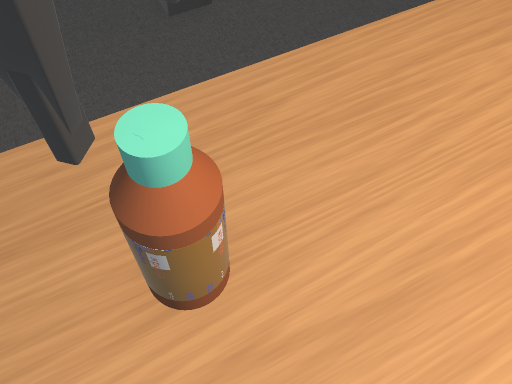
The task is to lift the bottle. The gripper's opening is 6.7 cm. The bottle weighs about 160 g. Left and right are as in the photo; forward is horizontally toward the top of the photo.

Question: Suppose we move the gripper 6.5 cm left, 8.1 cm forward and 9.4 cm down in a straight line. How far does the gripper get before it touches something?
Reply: All the way
